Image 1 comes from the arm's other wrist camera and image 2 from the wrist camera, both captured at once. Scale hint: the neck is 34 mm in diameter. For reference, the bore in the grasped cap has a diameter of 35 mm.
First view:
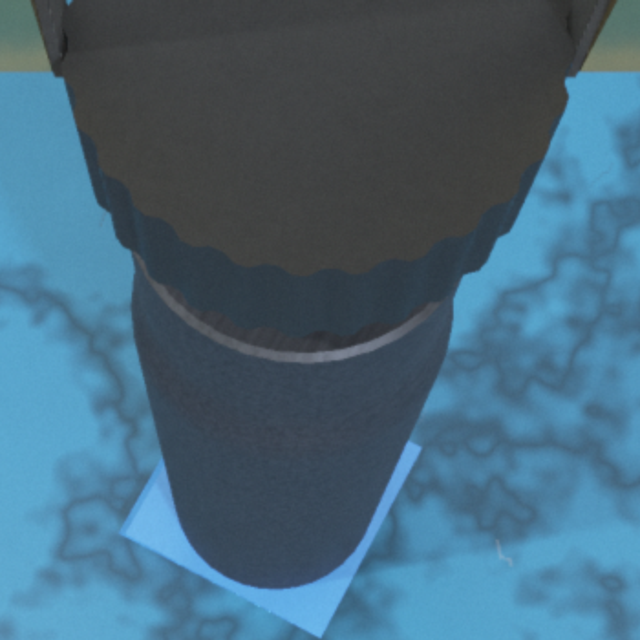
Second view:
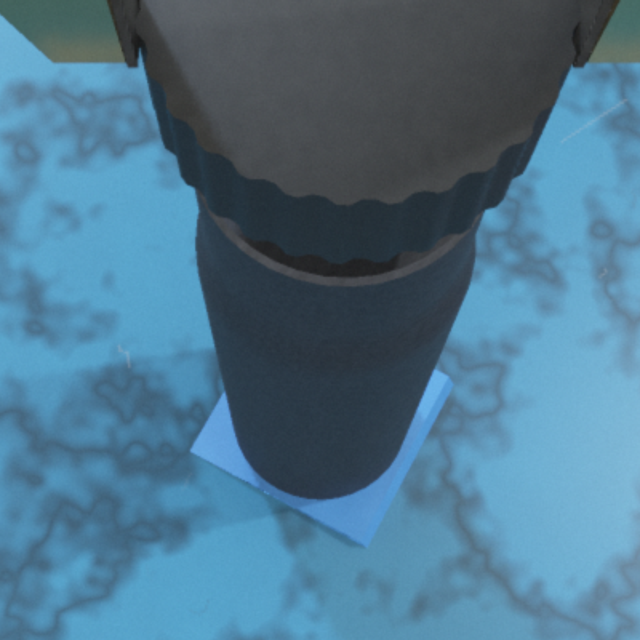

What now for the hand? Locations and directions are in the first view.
It's lined up and straight, so slide it straight on.
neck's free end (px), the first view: [303, 187]
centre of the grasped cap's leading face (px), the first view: [310, 121]
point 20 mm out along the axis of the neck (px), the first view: [315, 60]
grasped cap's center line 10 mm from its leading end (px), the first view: [316, 50]
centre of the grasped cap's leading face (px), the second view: [349, 77]
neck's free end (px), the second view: [345, 134]
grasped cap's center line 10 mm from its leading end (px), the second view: [356, 12]
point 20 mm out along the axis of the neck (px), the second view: [355, 18]
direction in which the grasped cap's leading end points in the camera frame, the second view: [-0.01, 0.19, 0.98]
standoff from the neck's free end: 11.0 mm
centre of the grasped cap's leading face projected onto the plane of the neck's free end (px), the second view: [344, 136]
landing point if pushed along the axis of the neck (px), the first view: [303, 186]
